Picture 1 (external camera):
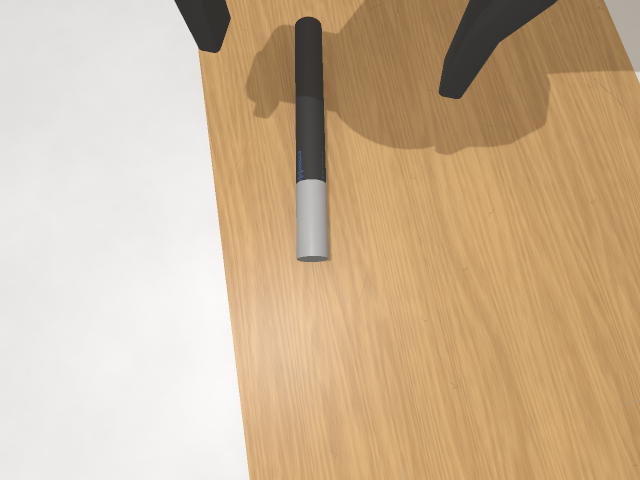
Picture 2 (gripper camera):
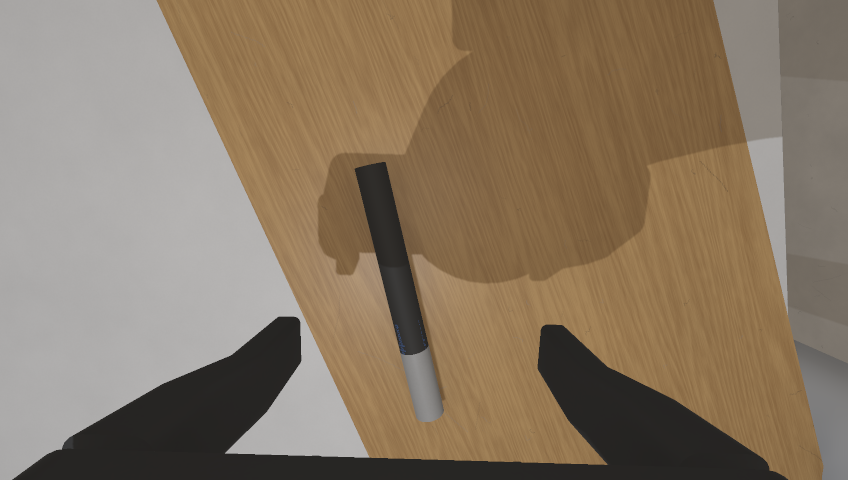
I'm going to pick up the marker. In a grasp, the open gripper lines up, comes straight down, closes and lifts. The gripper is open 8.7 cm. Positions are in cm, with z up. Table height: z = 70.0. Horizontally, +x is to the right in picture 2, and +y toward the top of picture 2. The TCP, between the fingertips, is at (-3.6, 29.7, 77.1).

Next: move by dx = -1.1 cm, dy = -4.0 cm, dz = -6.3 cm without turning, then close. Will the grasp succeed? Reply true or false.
true
